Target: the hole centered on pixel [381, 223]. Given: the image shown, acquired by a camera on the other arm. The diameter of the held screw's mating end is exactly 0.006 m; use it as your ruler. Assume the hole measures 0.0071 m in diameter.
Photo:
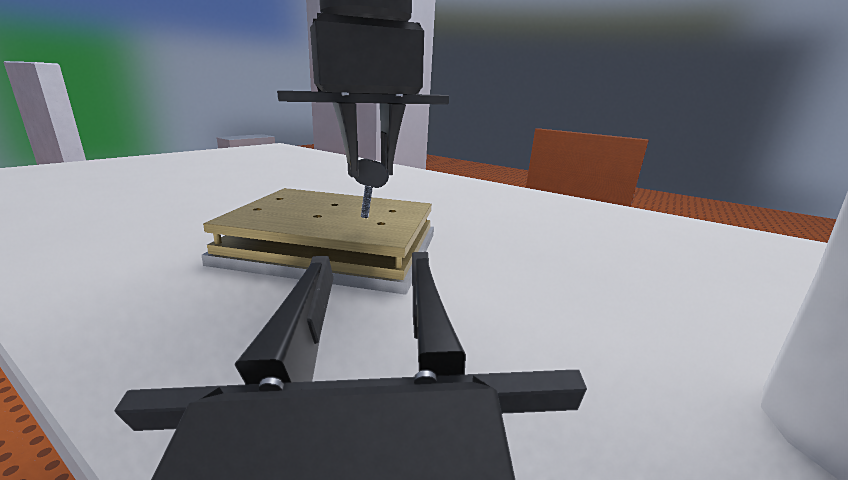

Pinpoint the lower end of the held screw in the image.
[364, 216]
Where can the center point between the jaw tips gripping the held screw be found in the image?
[370, 174]
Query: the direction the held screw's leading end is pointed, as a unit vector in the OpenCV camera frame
[-0.20, 0.88, 0.43]
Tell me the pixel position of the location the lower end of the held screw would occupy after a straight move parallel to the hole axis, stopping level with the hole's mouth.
[364, 231]
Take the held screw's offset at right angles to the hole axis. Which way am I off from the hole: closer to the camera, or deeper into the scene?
Closer to the camera.
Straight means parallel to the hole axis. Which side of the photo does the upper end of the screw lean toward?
The right.
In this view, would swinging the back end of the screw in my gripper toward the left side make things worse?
No
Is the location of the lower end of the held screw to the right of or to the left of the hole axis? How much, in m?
0.0125 m left
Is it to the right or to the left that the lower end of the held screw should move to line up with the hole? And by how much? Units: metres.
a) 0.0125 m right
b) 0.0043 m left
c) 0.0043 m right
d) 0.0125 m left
a
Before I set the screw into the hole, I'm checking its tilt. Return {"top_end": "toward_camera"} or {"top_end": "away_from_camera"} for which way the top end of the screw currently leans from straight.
{"top_end": "toward_camera"}
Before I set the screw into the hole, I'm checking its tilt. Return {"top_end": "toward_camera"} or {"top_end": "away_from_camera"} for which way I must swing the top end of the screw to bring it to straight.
{"top_end": "away_from_camera"}
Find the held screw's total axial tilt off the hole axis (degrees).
9
